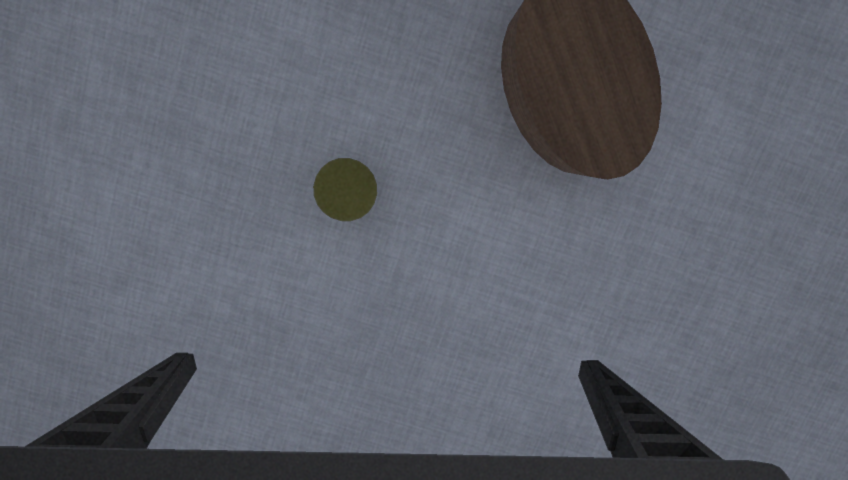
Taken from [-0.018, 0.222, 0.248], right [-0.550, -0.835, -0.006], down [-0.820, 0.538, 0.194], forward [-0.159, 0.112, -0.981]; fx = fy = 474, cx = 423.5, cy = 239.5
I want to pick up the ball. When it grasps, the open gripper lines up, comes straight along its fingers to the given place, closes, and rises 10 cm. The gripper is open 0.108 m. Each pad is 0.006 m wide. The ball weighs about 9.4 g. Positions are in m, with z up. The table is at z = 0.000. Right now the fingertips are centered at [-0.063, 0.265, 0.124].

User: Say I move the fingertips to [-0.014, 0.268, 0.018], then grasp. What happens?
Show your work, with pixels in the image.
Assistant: Open fingertips: [232, 188] and [454, 192]
Their height above the table: 0.018 m
Way in: clear.
The fingers overlap it by 0.013 m from their tips.
Width at the pads: 0.030 m
Once gripped, the pads press on it about 10° from head-on.
Weight: about 9.4 g
Center of mass: [345, 189]
The pads can hold that.
Answer: It's held firmly, and lifts cleanly.
